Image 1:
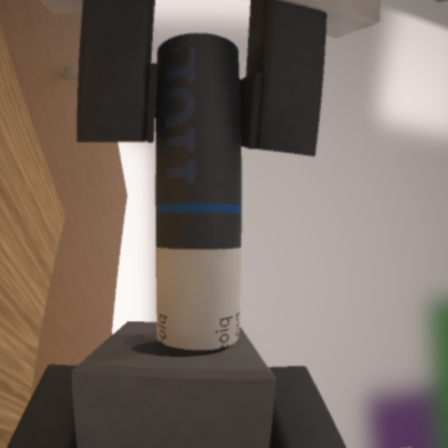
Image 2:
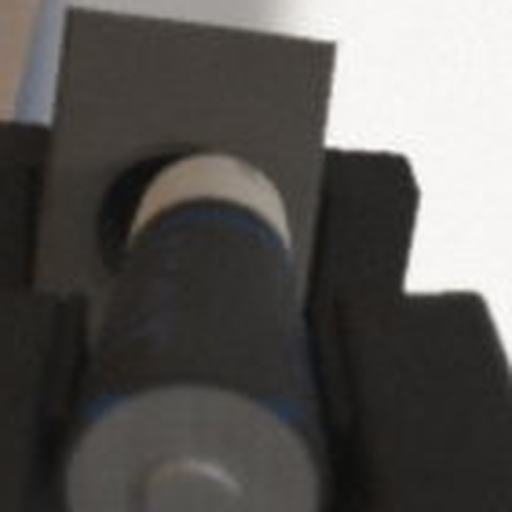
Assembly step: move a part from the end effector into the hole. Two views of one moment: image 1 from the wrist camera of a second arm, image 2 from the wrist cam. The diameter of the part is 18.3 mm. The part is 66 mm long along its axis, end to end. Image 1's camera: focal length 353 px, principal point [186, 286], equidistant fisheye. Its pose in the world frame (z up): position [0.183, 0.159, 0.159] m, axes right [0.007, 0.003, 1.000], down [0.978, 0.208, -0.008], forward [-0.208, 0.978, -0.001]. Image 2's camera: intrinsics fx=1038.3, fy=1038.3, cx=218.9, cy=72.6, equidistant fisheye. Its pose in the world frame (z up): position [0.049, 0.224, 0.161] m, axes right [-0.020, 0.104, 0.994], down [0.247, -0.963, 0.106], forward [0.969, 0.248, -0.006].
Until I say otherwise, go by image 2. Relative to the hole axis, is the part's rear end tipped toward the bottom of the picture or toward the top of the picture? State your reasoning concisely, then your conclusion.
Tip at [211, 226]
50 mm back along its center line: [198, 400]
If it were straight, that would be at [222, 341]
The difference has a component of 60.1 px toward the bottom of the picture
At about 12.0 px/mm, that's 60.1 / 12.0 = 5.0 mm
Its rear end leans asin(5.0 / 50) = 6° that way, so its tip points toward the top of the picture
So: Down
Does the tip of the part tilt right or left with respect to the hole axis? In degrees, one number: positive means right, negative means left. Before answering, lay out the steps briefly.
Tip at [211, 226]
50 mm back along its center line: [198, 400]
If it were straight, that would be at [222, 341]
The difference has a component of 23.9 px left
At about 12.83 px/mm, that's 23.9 / 12.83 = 1.9 mm
Its rear end leans asin(1.9 / 50) = 2° that way, so its tip points right
So: 2
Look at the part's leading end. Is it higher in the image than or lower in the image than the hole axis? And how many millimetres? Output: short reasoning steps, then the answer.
Tip at [211, 226], hole at [171, 233]
Gap along the axis ≈ 1.0 mm
Pushed straight in, it lands at [211, 224]
Its miss has a component of 8.9 px toward the top of the picture
Scale that way ≈ 7.8 px/mm
Offset = 8.9 / 7.8 = 1.1 mm
So: 1.1 mm higher
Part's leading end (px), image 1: [198, 337]
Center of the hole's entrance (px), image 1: [176, 342]
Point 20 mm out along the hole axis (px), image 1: [178, 250]
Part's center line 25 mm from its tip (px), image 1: [198, 223]
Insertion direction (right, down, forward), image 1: [-0.03, 1.00, 0.07]
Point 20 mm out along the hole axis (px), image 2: [167, 268]
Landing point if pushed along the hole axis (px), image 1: [197, 341]
